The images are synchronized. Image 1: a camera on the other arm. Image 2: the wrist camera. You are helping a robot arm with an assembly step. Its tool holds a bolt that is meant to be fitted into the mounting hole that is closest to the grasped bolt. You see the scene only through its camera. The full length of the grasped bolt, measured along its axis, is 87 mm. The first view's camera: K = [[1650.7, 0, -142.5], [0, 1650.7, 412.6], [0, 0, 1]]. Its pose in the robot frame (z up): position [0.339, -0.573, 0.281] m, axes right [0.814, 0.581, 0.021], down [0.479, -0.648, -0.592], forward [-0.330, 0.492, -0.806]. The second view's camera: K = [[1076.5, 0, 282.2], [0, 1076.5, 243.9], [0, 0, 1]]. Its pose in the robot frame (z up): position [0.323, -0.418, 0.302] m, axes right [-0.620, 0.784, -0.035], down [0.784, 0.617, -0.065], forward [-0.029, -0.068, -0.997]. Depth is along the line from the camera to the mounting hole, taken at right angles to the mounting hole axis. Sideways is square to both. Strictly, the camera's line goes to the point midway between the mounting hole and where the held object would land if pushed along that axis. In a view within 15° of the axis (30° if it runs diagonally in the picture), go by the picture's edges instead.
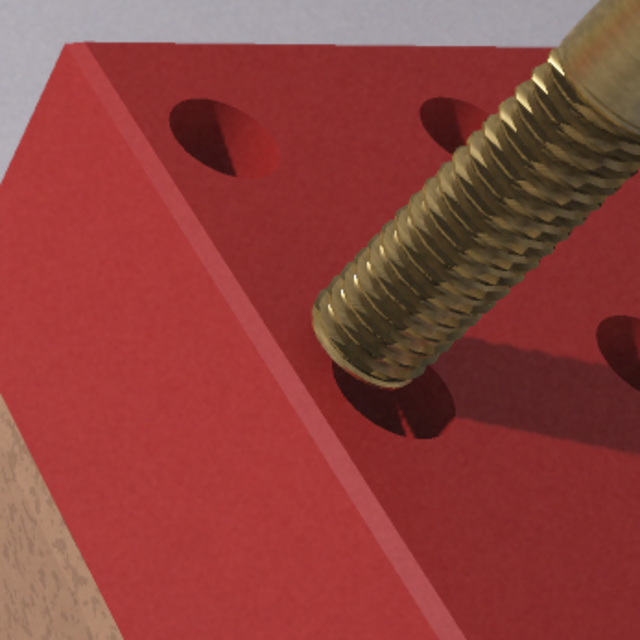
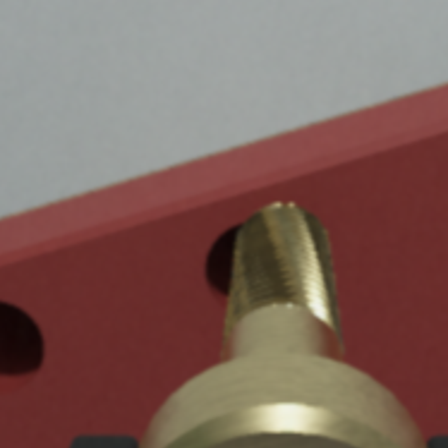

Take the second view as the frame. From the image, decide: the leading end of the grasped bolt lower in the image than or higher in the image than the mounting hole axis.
higher
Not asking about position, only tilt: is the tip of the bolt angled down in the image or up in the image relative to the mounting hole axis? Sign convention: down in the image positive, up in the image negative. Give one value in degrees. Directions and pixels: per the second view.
-8
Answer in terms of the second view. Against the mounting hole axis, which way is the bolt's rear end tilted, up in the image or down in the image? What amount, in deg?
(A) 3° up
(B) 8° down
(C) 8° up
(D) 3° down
B
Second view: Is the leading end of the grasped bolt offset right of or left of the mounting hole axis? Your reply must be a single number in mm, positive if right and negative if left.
4.8
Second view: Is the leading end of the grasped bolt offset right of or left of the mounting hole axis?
right
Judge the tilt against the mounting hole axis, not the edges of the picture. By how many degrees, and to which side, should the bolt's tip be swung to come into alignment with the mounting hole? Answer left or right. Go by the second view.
3 degrees, left
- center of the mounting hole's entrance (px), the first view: (393, 387)
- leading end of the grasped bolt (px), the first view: (360, 342)
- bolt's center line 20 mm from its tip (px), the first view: (467, 236)
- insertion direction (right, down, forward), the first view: [-0.28, 0.64, 0.72]
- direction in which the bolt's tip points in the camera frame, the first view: [-0.40, 0.58, 0.71]
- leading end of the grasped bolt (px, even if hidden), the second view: (282, 246)
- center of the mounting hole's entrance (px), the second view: (253, 269)
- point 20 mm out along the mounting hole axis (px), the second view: (256, 299)
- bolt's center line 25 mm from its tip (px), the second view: (282, 303)
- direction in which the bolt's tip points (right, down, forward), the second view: [0.00, -0.33, 0.95]
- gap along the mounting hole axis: 2.2 mm
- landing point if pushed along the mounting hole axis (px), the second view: (282, 244)
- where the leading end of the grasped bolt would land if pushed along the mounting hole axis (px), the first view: (352, 353)
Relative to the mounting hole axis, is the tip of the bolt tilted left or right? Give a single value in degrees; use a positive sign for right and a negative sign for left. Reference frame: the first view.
-8
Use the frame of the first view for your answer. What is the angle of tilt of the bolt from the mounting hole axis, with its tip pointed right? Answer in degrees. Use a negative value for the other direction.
-8
